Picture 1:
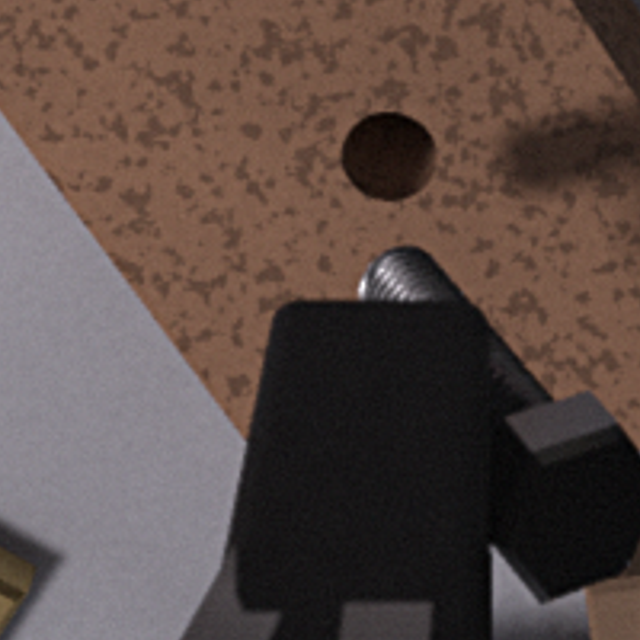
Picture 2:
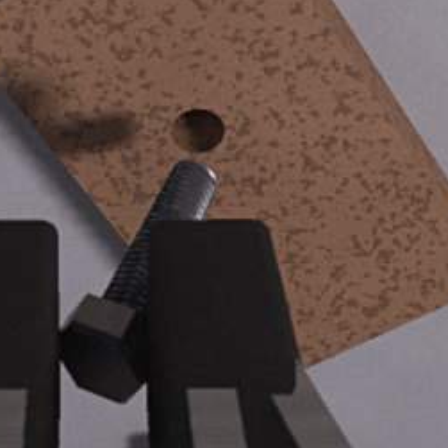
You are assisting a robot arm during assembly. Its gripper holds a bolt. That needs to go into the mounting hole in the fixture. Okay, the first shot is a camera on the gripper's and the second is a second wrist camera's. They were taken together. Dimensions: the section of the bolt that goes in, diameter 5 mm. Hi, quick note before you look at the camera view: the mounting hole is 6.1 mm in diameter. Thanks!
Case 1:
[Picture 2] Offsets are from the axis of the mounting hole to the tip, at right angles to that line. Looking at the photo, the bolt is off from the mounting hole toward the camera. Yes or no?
Yes
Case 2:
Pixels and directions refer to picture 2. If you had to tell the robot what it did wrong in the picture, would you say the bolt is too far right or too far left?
I'd say it's too far left.
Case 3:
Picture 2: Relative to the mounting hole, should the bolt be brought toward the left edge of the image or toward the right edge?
It should be brought toward the right edge.
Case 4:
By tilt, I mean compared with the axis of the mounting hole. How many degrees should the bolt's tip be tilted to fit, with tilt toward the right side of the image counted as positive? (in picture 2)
-25.7°
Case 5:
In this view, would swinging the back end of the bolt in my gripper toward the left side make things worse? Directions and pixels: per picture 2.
Yes
